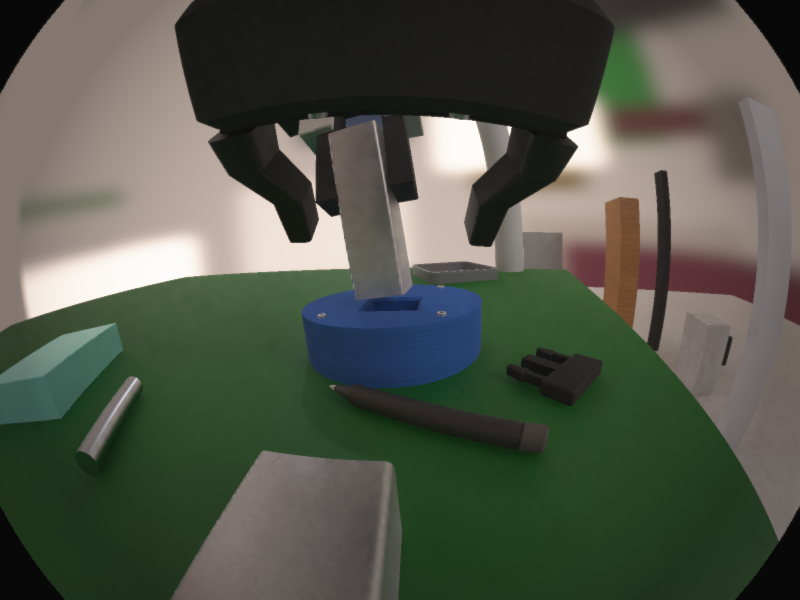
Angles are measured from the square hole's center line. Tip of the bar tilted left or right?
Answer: Right
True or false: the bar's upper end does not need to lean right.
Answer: false
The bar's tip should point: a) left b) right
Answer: a
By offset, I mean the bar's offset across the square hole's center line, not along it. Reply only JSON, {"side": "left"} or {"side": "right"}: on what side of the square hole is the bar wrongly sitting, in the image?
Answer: {"side": "left"}
